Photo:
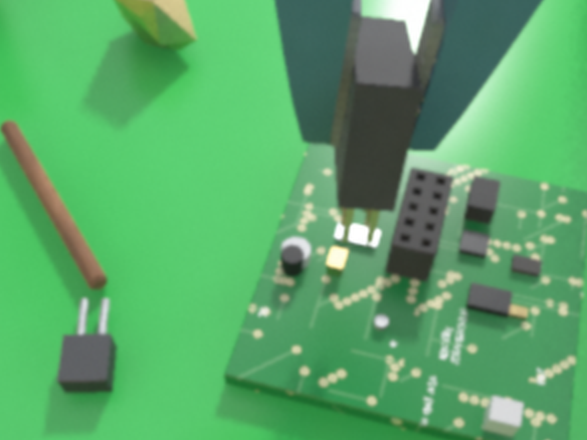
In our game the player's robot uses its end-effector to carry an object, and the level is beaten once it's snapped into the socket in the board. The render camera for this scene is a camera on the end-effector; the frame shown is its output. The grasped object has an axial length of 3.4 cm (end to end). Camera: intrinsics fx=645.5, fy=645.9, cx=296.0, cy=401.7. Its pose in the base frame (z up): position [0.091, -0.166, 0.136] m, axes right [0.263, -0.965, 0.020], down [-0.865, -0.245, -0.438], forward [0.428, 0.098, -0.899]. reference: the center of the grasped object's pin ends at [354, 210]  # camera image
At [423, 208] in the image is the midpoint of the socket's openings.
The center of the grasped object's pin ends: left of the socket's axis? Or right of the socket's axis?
left
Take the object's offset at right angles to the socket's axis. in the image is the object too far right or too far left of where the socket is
too far left
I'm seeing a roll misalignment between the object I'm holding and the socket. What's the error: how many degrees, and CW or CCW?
14.5° CCW
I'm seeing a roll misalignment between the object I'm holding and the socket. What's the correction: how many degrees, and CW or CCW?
14.5° CW
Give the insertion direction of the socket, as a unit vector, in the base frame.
[0.00, 0.00, -1.00]
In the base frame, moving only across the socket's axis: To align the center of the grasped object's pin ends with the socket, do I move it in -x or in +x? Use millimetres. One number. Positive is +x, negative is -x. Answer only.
16.7
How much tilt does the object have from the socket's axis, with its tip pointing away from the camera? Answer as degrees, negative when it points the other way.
-11.7
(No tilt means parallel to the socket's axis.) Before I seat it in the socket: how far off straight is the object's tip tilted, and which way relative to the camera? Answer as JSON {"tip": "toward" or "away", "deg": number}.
{"tip": "toward", "deg": 11.7}
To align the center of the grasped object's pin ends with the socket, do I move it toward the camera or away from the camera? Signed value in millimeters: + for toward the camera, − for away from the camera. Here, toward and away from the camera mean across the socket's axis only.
-16.1
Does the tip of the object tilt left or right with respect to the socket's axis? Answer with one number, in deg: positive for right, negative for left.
-0.7
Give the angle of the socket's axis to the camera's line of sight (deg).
44.1 deg
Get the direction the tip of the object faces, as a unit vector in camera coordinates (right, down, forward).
[-0.08, 0.60, 0.79]
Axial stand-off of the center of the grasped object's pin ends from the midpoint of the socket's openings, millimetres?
12.3 mm
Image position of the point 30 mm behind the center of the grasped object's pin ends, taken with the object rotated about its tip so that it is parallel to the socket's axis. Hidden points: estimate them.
[371, 90]
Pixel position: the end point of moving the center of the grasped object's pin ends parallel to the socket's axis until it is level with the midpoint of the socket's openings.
[349, 247]
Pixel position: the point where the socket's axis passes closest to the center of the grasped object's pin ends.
[434, 170]
